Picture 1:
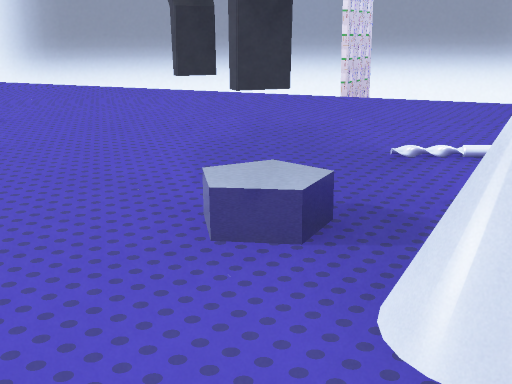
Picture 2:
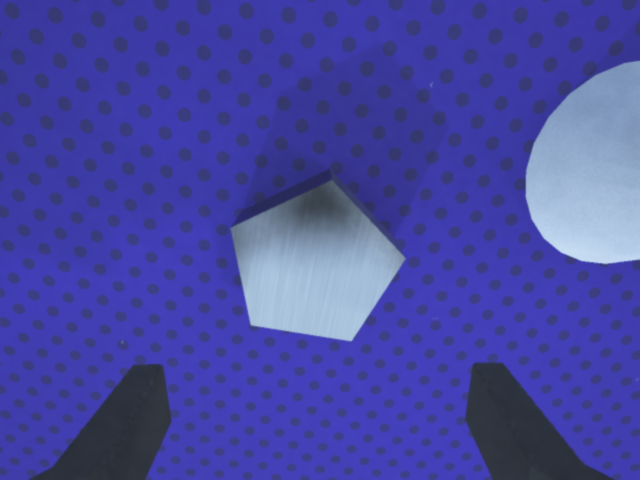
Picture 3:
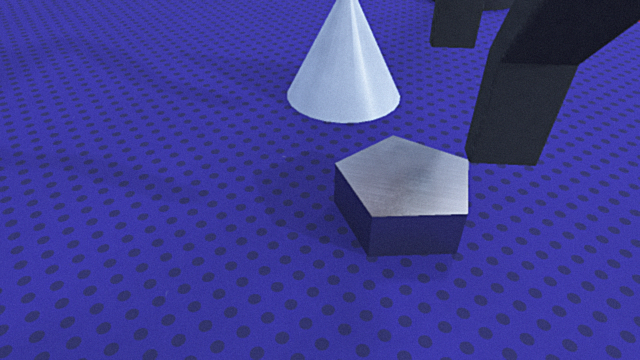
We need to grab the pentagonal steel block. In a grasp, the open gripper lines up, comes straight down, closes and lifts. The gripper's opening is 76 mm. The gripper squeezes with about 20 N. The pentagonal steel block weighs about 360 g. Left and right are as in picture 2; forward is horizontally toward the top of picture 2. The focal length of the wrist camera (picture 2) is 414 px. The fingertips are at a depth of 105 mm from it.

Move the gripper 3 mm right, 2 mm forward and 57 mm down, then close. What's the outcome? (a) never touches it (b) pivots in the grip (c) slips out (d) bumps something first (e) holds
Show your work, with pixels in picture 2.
Open fingertips: (225, 288) and (425, 287)
Their height above the table: 3 mm
Way in: clear.
The fingers overlap it by 18 mm from their tips.
Width at the pads: 46 mm
Once gripped, the pads press on it about 20° from head-on.
Weight: about 360 g
Center of mass: (314, 257), 16 mm horizontally from the middle of where it's gripped
The pads can hold that.
Answer: e

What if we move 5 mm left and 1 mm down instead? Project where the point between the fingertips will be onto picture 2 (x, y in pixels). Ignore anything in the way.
(297, 390)

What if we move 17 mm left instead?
(250, 394)

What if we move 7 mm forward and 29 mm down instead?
(318, 313)
